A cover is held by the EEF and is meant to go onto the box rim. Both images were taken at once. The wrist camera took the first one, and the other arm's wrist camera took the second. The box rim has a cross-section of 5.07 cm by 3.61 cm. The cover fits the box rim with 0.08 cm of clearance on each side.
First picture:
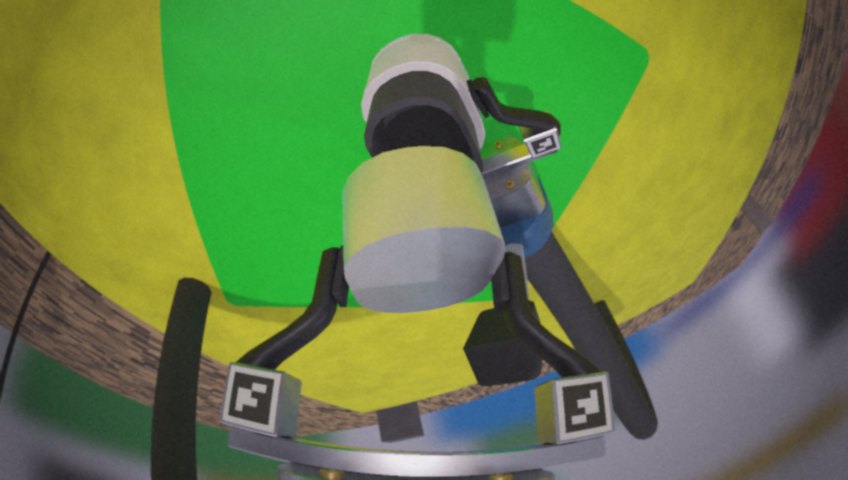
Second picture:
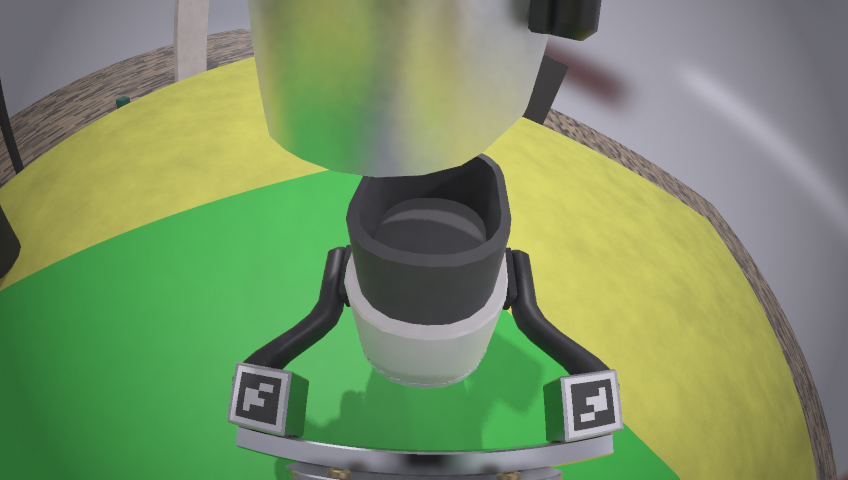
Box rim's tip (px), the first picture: (426, 156)
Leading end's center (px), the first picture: (413, 211)
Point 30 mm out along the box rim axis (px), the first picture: (427, 221)
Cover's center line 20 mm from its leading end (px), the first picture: (422, 267)
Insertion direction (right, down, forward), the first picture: [-0.01, -0.83, 0.55]
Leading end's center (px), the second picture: (409, 93)
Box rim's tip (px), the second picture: (432, 187)
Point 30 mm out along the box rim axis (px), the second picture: (438, 61)
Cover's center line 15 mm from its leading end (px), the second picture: (415, 21)
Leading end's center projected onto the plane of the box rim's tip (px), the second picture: (409, 188)
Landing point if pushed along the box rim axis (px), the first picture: (414, 163)
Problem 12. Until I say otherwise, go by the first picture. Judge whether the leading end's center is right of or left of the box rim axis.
Left
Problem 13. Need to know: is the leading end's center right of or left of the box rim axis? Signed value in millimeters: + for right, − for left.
-4
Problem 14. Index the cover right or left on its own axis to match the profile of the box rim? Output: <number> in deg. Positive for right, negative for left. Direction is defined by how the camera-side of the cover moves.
-28
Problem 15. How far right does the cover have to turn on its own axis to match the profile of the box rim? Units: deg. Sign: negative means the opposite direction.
-28
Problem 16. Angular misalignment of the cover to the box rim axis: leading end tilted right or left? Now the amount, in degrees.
Left, 8°
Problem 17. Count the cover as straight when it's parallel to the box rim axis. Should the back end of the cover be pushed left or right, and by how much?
Left, 8°
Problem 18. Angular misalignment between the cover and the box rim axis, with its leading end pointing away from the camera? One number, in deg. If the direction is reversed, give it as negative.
-4
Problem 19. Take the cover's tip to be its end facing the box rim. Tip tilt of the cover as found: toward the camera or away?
As found, the tip is tilted 4° toward the camera.
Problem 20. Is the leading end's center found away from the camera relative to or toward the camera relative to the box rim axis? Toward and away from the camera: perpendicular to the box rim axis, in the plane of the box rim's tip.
Away
